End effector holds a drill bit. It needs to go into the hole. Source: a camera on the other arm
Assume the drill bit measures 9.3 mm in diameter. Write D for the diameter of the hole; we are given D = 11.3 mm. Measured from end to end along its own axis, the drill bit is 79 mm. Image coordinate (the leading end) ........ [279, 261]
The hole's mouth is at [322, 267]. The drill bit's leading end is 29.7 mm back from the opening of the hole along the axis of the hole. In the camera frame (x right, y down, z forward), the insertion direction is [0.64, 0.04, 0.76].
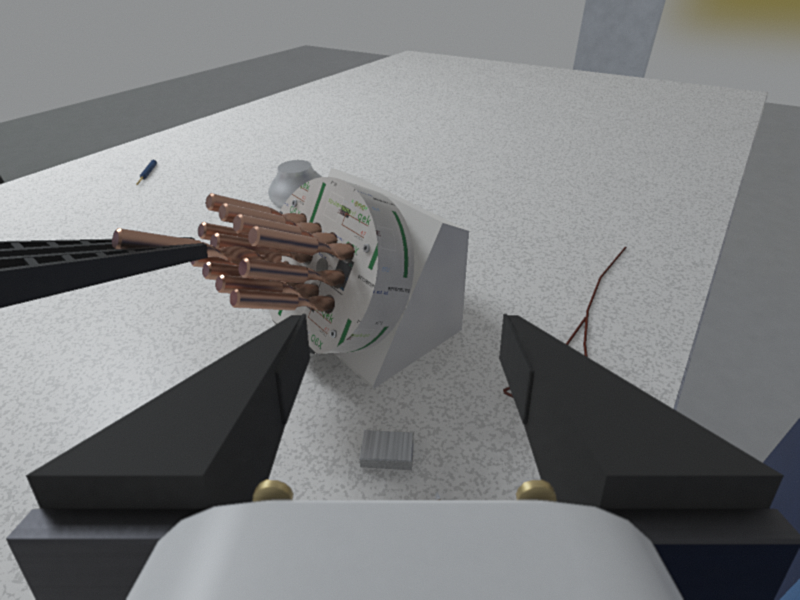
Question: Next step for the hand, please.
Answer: It's lined up and straight, so push it straight in.
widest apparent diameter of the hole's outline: 19 px
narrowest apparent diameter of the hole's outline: 12 px
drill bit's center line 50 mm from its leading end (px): [186, 248]
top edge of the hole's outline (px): [323, 257]
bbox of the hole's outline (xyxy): [315, 257, 328, 276]
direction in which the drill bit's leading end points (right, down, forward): [0.64, 0.04, 0.77]
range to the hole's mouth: 28.0 cm
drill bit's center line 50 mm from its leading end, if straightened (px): [186, 248]
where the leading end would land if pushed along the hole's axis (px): [322, 267]
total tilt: 0 degrees
